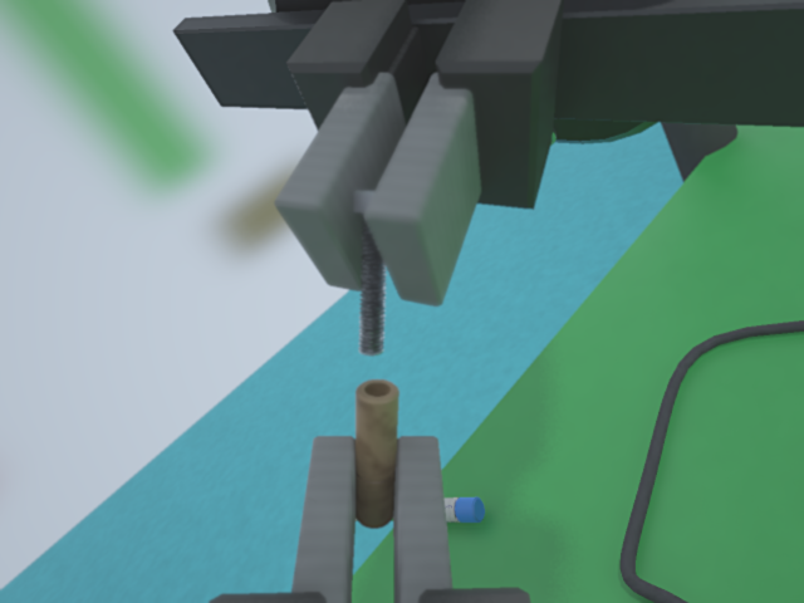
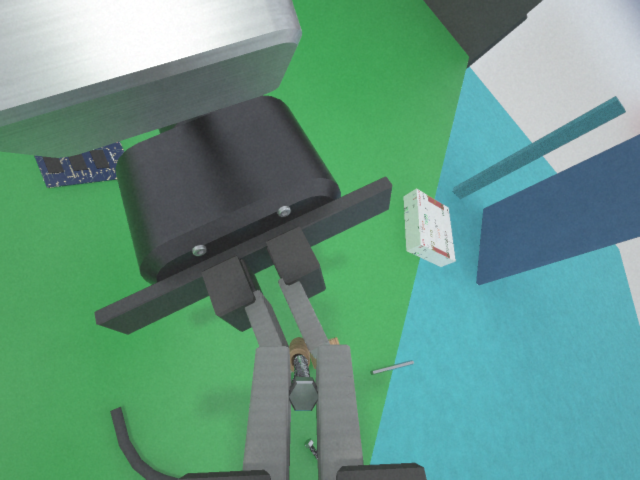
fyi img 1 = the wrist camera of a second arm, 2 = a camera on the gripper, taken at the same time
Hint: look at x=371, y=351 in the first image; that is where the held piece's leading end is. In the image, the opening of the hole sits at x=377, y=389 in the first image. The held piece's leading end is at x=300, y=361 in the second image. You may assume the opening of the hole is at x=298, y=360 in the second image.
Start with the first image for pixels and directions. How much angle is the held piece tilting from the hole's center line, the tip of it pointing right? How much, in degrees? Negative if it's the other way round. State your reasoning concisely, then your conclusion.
Tip at x=371, y=351
10 mm back along its center line: x=373, y=289
If it were straight, that would be at x=372, y=291
The difference has a component of 0.9 px right
At about 6.69 px/mm, that's 0.9 / 6.69 = 0.1 mm
Its back end leans asin(0.1 / 10) = 1° that way, so its tip points left
Answer: -1
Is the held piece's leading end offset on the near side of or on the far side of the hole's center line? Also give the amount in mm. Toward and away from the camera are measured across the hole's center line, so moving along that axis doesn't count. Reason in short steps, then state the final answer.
Tip at x=371, y=351, hole at x=377, y=389
Gap along the axis ≈ 7.3 mm
Pushed straight in, it lands at x=370, y=391
Its miss has a component of 2.3 px to the near side
Scale that way ≈ 3.37 px/mm
Offset = 2.3 / 3.37 = 0.7 mm
Answer: 0.7 mm to the near side
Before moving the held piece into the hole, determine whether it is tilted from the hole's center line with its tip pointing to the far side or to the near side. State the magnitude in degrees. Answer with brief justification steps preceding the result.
If it were straight, the held piece would be seen about 62° from end-on
It's seen about 68° from end-on
Its back end leans 68 - 62 = 6° to the far side, so its tip points to the near side
Answer: 6° to the near side
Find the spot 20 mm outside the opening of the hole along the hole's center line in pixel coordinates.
x=380, y=273
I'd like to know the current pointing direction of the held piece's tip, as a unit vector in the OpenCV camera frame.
[-0.05, 0.96, 0.26]
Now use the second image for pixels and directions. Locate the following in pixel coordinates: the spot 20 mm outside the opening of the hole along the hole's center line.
x=297, y=377
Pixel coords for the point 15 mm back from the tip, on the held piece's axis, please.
x=302, y=380
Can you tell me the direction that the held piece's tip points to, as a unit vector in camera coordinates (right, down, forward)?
[-0.10, 0.06, 0.99]
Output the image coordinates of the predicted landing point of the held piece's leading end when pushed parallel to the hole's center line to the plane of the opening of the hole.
x=300, y=357
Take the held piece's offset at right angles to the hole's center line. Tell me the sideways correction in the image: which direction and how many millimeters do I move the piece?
Left, 0.7 mm
